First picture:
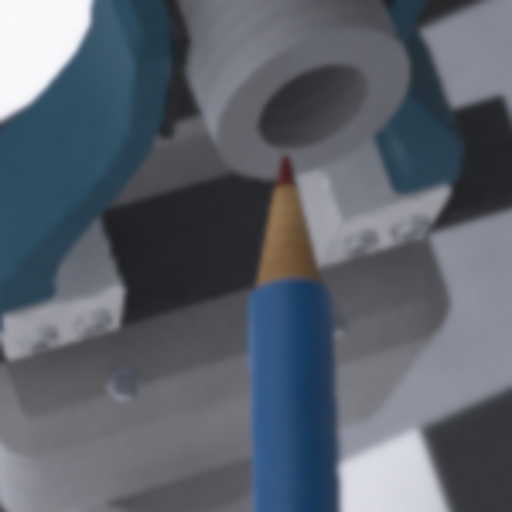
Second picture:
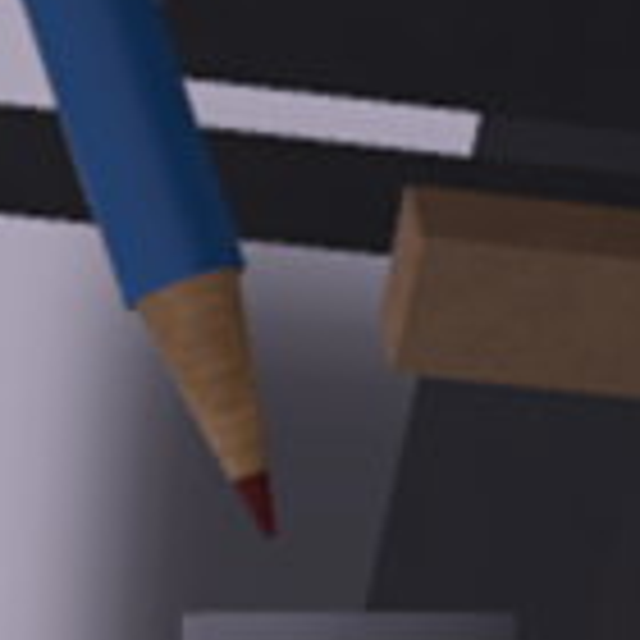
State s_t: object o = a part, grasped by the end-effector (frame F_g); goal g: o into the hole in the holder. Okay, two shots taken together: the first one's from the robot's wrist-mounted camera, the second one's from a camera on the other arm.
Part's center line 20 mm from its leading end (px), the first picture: (291, 328)
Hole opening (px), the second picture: (346, 613)
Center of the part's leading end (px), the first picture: (285, 157)
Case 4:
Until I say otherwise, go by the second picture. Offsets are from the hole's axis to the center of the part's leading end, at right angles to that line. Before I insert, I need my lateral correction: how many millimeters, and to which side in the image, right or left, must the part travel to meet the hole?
5 mm, right
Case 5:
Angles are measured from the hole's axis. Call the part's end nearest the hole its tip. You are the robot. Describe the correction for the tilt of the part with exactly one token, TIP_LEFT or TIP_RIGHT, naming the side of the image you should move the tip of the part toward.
TIP_LEFT
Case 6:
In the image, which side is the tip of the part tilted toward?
Right
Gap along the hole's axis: 5 mm
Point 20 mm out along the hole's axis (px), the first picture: (383, 264)
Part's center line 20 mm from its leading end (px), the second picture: (171, 244)
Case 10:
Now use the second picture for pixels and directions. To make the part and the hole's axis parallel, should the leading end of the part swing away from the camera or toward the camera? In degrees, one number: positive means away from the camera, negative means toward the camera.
-1
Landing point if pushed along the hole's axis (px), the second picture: (270, 613)
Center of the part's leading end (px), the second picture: (270, 536)
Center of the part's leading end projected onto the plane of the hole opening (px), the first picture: (268, 118)
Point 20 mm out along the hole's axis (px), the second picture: (346, 305)
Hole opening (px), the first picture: (313, 107)
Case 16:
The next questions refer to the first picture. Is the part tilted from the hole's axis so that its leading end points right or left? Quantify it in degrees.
Right, 18°
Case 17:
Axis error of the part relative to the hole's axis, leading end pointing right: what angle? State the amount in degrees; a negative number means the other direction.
18
